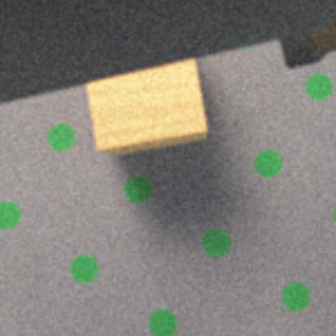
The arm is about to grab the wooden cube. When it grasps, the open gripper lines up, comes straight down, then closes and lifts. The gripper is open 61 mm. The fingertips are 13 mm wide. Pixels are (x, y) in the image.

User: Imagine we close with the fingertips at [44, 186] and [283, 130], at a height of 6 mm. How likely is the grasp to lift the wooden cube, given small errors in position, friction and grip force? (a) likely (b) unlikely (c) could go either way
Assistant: c
